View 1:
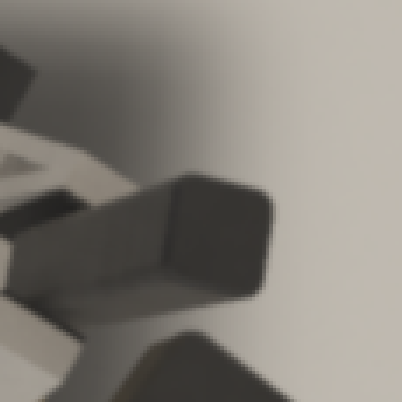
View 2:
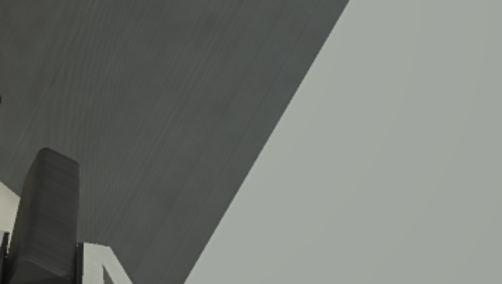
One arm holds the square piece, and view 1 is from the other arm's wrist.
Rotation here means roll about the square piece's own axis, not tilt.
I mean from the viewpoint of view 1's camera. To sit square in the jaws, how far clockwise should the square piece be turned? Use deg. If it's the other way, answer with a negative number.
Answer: 19

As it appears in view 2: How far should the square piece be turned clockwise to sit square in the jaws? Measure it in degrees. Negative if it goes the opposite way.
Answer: -19

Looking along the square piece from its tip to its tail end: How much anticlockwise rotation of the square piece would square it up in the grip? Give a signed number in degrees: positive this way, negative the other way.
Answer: -19

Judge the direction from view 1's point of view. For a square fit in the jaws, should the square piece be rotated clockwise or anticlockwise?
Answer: Clockwise

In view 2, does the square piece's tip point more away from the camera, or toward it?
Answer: Away
